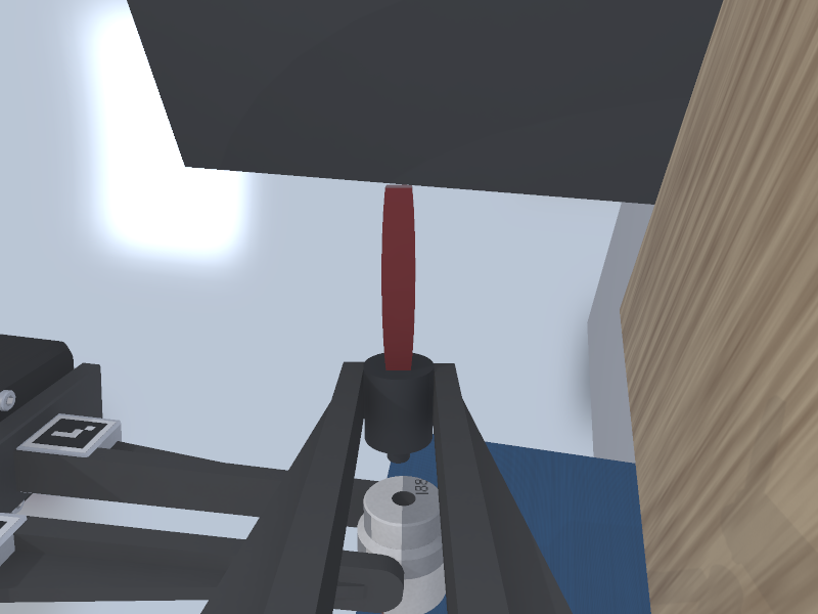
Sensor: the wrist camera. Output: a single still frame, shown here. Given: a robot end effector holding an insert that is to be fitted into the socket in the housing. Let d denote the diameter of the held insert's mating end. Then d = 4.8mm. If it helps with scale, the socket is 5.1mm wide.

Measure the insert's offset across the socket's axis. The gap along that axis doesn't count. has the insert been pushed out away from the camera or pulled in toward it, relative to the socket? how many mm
pulled in toward the camera, 3 mm

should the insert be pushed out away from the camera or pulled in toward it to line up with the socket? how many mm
pushed out away from the camera, 3 mm

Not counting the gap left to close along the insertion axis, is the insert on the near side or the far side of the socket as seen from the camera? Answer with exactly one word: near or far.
near

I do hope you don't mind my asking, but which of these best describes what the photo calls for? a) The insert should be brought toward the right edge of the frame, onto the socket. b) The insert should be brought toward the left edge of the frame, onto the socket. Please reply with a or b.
a

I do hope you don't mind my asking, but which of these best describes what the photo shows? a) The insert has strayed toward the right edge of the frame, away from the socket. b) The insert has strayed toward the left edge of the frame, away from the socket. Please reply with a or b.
b

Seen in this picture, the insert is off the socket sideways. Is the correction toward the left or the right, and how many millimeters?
Toward the right, 1 mm
